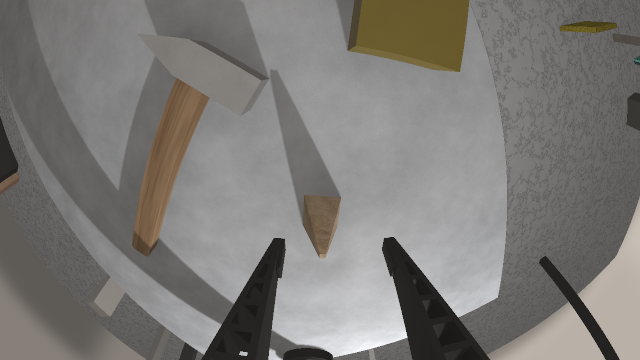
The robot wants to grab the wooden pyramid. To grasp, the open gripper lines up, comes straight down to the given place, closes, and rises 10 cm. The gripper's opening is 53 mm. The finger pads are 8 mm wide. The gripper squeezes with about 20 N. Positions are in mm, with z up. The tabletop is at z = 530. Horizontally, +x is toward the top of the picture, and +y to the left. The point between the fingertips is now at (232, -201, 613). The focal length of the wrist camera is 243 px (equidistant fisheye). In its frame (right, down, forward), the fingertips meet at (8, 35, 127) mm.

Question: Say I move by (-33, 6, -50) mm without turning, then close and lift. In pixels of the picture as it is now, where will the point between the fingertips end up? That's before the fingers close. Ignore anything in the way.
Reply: (322, 234)

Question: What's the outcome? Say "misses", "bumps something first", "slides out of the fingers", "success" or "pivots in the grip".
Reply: success

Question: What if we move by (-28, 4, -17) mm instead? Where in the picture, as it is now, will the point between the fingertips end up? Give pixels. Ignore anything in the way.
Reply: (325, 259)

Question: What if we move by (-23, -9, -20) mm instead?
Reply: (345, 250)

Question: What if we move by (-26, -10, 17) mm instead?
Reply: (352, 298)

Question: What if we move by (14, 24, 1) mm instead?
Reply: (287, 225)

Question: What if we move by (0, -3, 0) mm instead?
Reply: (341, 244)

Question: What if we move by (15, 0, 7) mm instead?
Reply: (336, 230)

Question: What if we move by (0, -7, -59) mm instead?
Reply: (339, 192)
